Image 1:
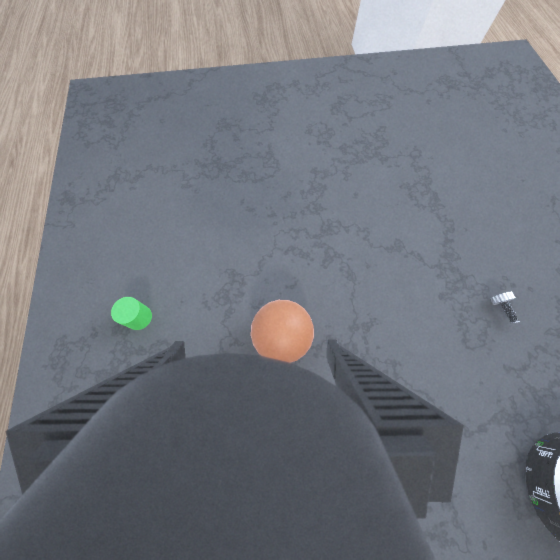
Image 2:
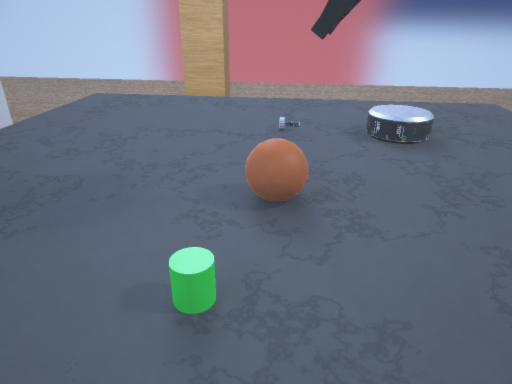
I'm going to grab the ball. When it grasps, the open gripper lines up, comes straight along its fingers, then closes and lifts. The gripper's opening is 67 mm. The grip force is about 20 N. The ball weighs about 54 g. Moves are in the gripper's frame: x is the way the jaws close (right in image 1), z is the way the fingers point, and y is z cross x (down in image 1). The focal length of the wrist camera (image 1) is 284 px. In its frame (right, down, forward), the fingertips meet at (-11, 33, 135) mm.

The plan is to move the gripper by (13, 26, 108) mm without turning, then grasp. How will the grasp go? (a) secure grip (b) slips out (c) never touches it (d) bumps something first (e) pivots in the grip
a
